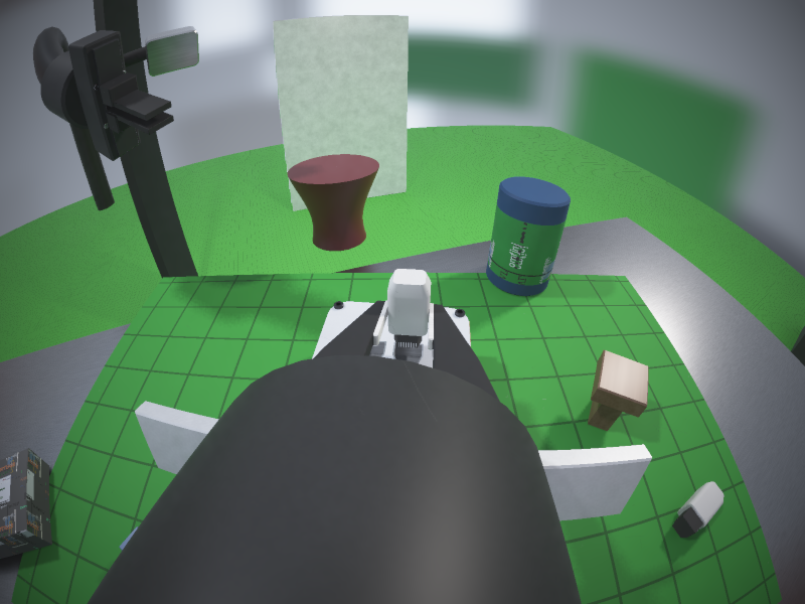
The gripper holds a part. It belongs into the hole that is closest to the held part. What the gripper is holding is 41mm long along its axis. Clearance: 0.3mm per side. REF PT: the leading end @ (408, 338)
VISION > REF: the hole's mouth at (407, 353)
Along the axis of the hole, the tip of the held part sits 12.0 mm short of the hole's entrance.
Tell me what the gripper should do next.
It's lined up and straight, so push it straight in.

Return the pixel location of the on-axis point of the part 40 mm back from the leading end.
(409, 278)

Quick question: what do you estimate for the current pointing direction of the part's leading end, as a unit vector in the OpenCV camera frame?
[-0.01, 0.77, 0.64]

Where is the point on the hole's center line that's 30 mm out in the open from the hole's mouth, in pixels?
(408, 313)

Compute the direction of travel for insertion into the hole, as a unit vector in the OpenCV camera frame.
[-0.01, 0.77, 0.64]

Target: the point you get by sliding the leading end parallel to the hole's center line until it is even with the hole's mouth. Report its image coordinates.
(407, 353)

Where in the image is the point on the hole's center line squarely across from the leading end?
(408, 338)
